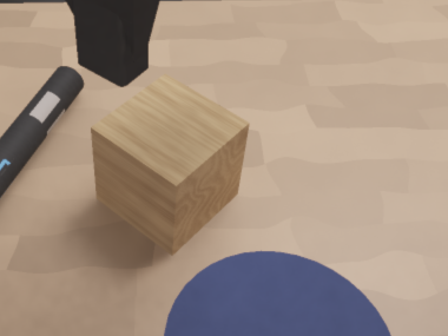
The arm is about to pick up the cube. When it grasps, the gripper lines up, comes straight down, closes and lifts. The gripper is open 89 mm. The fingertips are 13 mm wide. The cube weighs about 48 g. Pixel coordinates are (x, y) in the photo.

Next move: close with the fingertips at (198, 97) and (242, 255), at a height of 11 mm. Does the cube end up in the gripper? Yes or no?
No
